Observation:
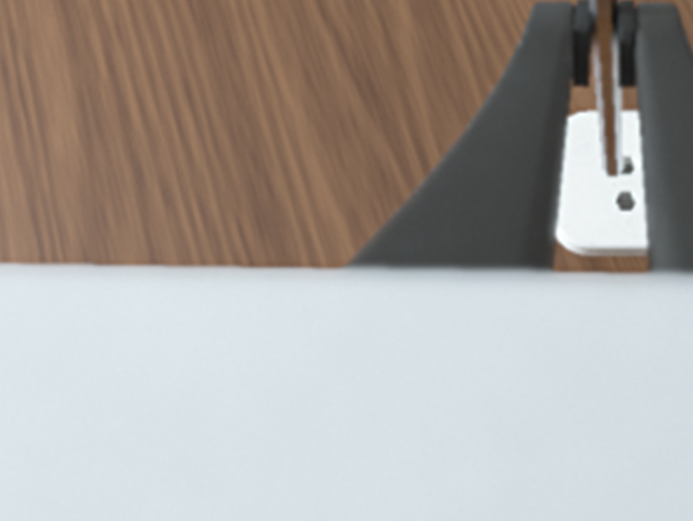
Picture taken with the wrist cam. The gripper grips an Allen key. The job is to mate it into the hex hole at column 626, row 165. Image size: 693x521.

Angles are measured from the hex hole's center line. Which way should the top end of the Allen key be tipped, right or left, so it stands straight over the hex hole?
It should be tipped right.

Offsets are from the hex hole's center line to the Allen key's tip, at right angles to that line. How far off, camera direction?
11 mm too close to the camera.

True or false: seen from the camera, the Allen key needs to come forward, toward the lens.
False

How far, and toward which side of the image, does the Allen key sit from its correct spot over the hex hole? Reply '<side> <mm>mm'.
left 3mm

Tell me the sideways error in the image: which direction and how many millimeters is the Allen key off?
Left, 3 mm
